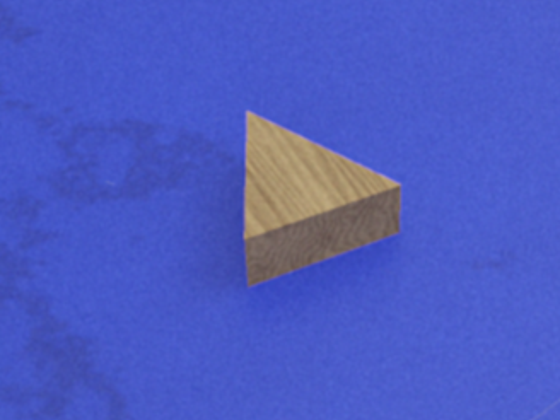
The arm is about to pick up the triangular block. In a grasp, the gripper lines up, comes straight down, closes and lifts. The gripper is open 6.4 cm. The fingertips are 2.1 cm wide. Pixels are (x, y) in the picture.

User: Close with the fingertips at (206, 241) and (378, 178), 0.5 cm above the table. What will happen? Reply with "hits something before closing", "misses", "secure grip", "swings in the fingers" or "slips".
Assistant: secure grip
